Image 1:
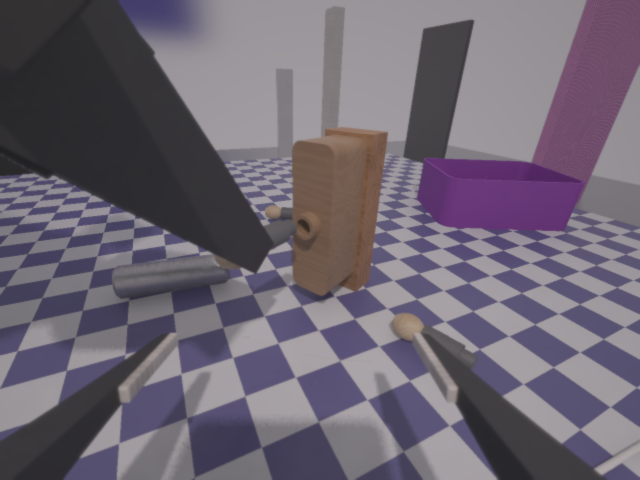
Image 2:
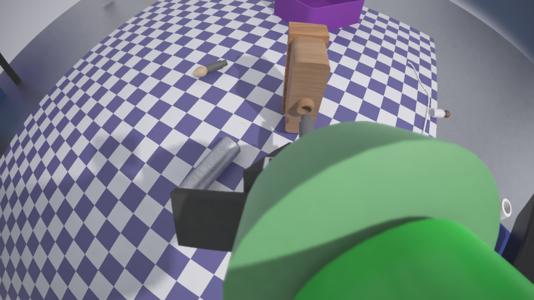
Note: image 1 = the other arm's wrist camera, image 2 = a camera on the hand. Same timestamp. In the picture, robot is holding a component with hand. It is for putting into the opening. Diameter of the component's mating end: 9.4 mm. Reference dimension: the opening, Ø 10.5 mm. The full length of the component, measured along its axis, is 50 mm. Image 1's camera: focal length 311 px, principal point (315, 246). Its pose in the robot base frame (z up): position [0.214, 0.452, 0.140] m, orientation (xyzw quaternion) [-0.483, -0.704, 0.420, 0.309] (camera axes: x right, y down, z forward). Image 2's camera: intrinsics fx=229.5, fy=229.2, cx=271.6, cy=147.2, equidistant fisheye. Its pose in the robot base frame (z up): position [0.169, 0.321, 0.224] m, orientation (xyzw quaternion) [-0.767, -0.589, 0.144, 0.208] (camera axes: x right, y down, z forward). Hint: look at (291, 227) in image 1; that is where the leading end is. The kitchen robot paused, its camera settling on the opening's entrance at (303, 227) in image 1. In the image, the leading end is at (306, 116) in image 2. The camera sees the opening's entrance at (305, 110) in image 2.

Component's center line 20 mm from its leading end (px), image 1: (266, 238)
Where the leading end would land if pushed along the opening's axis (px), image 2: (305, 107)
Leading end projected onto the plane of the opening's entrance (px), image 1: (302, 222)
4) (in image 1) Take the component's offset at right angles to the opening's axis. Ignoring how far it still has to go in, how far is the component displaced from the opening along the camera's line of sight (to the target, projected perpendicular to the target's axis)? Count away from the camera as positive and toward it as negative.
-2 mm
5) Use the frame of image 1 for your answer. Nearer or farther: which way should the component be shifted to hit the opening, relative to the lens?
Farther
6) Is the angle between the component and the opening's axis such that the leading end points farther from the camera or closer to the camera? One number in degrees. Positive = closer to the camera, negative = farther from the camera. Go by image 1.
0
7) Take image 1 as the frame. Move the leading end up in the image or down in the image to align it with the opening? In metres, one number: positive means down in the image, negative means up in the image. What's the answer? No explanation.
+0.003
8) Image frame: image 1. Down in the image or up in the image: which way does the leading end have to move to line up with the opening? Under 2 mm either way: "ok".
Down
